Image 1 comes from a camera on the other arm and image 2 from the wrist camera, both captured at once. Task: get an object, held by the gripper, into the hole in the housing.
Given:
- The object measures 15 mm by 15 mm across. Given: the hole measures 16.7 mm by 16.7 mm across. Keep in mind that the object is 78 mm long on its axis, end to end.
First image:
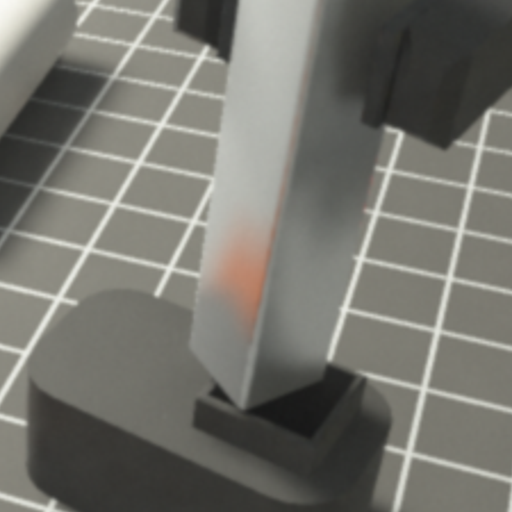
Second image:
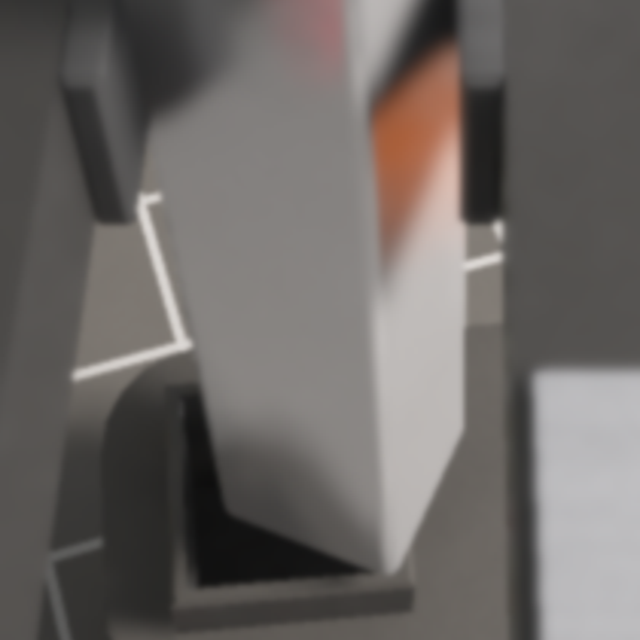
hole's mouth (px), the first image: (282, 385)
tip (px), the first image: (255, 361)
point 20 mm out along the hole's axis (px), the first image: (302, 280)
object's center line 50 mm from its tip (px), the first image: (310, 81)
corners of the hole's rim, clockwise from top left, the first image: (257, 335), (357, 375), (311, 440), (206, 395)
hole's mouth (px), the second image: (286, 481)
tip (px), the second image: (346, 463)
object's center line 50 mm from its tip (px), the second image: (308, 79)
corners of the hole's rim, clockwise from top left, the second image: (179, 394), (379, 379), (398, 571), (186, 590)
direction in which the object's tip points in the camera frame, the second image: [0.00, 0.63, 0.78]
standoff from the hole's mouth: 2.5 mm
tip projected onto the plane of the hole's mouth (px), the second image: (345, 475)
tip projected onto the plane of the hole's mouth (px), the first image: (253, 373)
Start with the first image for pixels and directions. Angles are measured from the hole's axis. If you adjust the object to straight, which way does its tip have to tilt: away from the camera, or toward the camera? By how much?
Toward the camera, 5 degrees
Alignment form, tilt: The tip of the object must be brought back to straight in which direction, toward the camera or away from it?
The tip must be brought back 5° toward the camera.
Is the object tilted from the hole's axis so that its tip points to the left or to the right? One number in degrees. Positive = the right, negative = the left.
-1
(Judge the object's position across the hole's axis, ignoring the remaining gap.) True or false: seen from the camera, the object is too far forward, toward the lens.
False
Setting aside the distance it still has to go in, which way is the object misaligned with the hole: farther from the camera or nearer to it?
Farther
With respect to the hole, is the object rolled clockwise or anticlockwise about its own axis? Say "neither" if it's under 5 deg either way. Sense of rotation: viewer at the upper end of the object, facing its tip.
clockwise
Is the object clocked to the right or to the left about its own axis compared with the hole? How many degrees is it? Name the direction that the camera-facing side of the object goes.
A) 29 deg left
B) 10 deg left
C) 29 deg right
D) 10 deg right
A
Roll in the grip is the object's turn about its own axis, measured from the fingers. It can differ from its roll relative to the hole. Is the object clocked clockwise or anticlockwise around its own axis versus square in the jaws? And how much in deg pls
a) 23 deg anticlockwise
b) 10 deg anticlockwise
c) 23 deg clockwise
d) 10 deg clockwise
c
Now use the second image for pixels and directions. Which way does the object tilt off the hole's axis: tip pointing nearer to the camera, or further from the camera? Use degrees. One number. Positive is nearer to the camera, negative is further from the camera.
4
